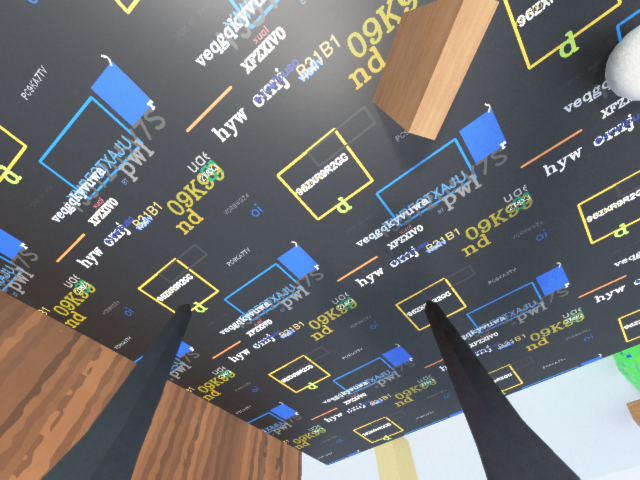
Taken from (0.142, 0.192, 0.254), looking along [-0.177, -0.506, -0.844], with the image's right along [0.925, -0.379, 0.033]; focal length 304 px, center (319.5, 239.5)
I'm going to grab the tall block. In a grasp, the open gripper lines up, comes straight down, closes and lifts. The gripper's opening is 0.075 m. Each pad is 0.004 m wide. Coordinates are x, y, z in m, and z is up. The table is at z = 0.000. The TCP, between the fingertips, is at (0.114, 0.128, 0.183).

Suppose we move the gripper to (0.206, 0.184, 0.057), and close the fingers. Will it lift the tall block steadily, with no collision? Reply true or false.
true

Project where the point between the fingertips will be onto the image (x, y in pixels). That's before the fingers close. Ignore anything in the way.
(427, 9)

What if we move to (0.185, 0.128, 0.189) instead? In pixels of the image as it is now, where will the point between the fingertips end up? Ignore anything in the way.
(556, 240)

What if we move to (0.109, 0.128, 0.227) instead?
(288, 467)

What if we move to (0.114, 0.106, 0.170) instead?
(331, 318)

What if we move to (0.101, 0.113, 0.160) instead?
(294, 298)

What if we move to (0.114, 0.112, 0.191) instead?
(328, 354)

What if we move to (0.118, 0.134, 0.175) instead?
(312, 272)

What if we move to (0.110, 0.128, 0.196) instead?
(296, 342)
